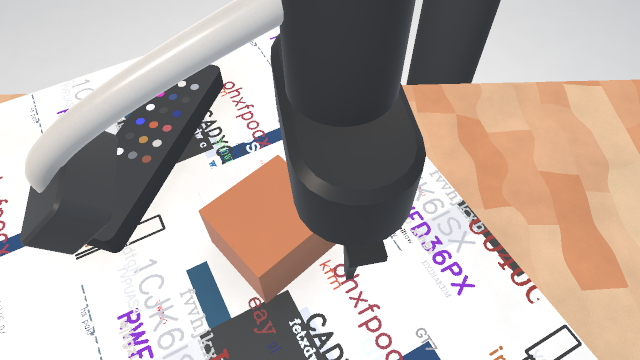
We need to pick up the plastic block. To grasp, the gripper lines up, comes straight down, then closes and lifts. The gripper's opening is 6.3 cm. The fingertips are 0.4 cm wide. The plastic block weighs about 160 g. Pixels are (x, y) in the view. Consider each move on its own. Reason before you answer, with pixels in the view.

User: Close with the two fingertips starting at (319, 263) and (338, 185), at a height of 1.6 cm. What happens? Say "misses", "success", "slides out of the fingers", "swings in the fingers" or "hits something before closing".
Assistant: Way in: clear.
The fingers overlap it by 2.8 cm from their tips.
They meet a corner or a slope.
That's too steep for friction to hold.
Answer: slides out of the fingers

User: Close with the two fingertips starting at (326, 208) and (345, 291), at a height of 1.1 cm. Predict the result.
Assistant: Way in: clear.
The fingers overlap it by 3.3 cm from their tips.
They only catch its edge, so the first finger pushes it aside.
Answer: A finger catches its edge, and pushes it aside.
